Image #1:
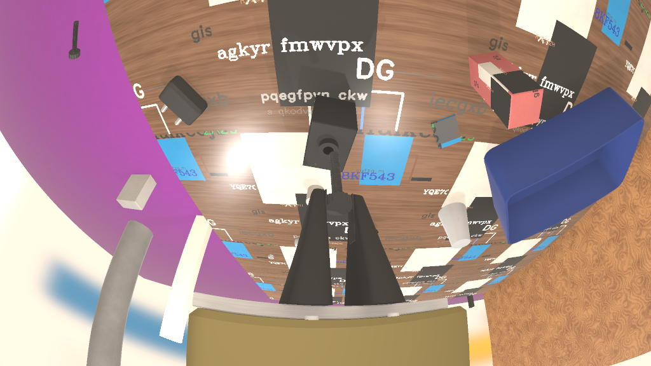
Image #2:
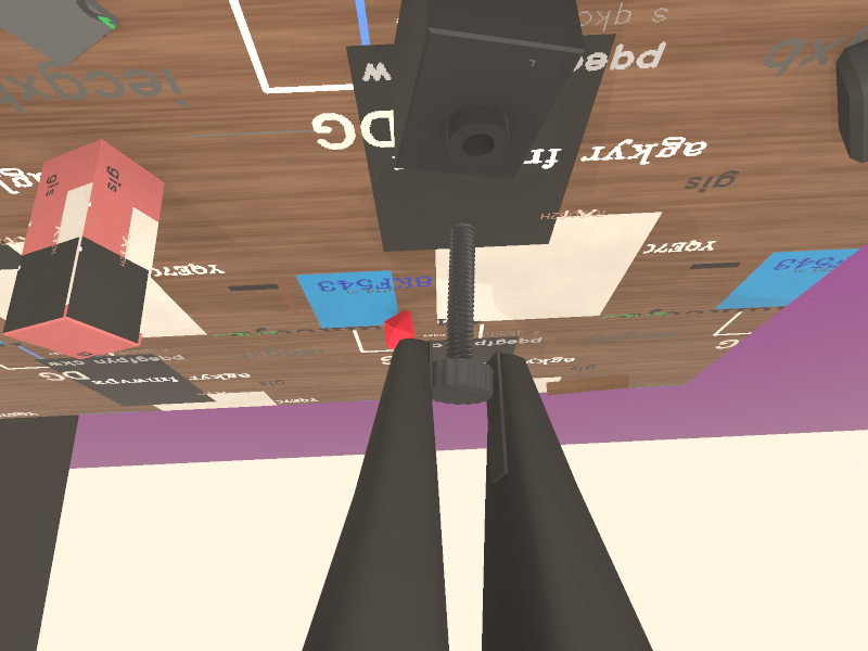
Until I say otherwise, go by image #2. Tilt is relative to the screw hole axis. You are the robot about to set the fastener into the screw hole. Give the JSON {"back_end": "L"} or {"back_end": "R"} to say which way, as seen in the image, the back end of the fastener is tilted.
{"back_end": "L"}
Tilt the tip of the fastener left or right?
Left
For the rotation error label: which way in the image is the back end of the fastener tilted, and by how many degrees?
Left, 5°
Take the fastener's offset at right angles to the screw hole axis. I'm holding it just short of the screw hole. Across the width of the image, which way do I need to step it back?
To the right.
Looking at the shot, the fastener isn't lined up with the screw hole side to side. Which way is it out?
Left
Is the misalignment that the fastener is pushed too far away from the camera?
Yes
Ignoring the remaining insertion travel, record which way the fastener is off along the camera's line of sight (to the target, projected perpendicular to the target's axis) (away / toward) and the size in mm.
Away, 10.0 mm
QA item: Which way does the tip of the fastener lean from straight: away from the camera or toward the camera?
The tip leans 2° away from the camera.
